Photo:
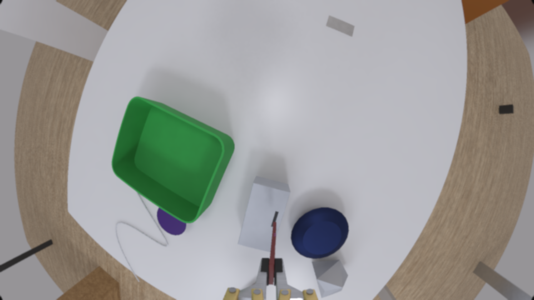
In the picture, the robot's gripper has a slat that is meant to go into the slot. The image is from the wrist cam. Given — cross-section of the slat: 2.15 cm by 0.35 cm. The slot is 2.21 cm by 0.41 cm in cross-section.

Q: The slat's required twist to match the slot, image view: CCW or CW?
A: CW
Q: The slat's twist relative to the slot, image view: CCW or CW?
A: CCW
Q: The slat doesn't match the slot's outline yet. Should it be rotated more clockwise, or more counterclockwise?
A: It should be rotated more clockwise.
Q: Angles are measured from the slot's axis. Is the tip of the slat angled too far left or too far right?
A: Too far right
